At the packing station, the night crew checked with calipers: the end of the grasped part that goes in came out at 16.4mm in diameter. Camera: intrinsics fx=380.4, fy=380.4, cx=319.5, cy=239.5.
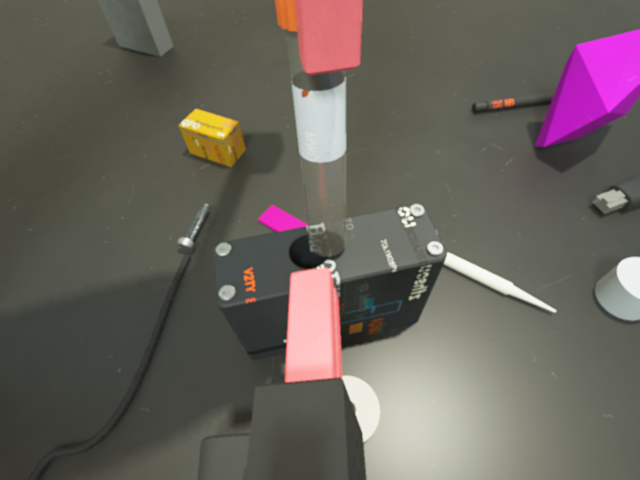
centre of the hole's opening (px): (309, 251)
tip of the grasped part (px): (328, 244)
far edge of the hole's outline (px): (308, 234)
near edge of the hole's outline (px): (310, 269)
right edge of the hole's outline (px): (329, 249)
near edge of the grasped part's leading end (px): (329, 256)
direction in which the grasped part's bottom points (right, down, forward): [0.05, 0.69, 0.72]
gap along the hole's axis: 0.13 cm
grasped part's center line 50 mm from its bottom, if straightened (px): (325, 161)
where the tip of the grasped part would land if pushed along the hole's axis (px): (328, 245)
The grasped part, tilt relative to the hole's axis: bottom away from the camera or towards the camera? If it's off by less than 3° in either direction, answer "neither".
towards
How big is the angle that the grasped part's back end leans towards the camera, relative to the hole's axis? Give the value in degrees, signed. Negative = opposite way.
-9
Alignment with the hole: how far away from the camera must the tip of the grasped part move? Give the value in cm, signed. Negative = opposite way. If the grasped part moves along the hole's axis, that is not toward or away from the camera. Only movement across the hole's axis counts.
-0.21
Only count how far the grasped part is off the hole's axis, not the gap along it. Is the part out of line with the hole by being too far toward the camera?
No
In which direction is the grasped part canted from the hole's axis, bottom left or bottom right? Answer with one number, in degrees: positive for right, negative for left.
0
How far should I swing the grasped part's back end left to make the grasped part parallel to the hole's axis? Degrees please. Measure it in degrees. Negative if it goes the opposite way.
0
